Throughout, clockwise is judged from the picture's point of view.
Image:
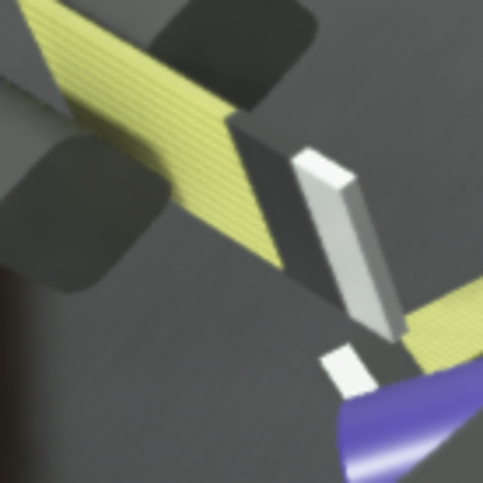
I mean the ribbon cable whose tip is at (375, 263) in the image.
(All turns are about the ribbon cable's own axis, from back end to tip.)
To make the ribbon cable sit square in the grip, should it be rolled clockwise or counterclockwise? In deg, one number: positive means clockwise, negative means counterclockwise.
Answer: -23
